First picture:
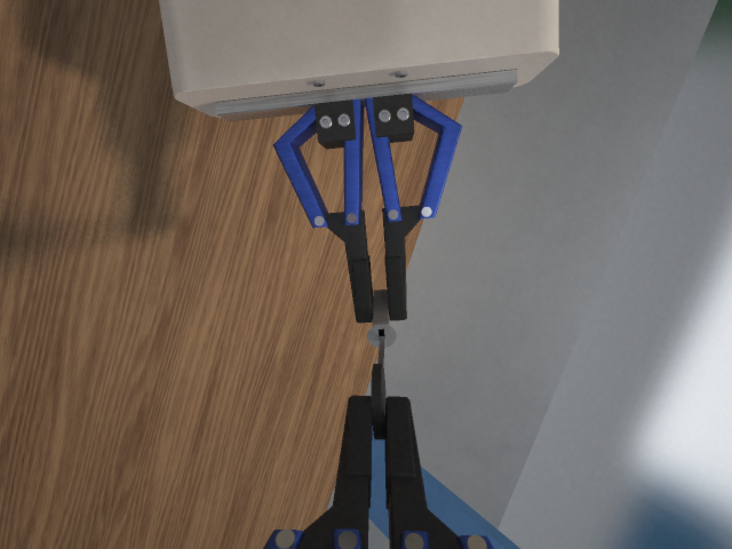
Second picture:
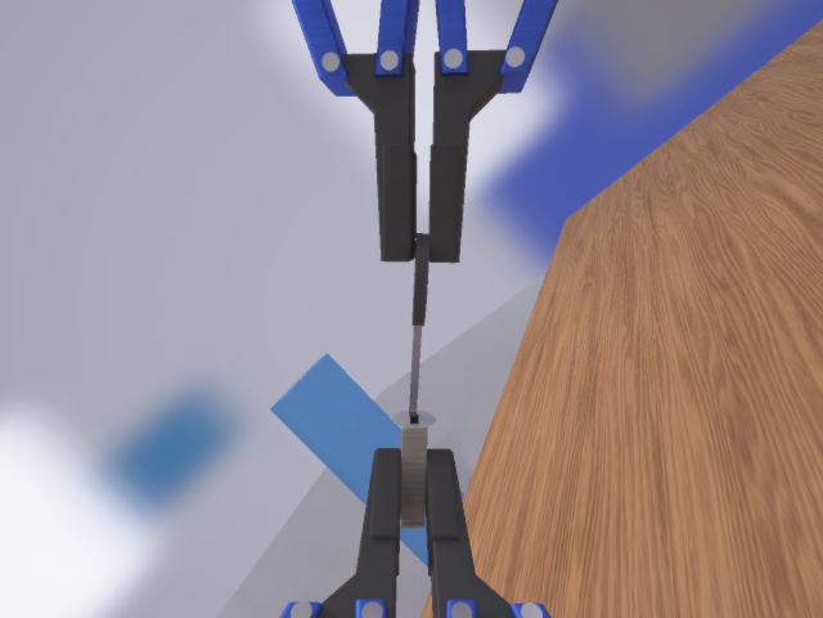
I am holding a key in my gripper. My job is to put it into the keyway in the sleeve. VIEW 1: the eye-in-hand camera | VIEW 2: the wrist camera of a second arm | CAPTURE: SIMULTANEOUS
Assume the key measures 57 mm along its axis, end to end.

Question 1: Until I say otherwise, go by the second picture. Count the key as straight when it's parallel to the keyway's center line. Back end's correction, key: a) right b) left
b
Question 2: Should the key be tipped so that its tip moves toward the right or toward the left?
Its tip should move toward the right.
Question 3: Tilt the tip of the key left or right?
Right
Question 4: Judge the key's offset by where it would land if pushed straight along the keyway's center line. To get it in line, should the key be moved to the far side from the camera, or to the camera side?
To the camera side, 1.8 mm.
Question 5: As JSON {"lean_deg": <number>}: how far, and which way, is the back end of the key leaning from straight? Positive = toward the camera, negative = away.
{"lean_deg": 5.2}
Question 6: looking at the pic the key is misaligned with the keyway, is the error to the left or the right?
to the left
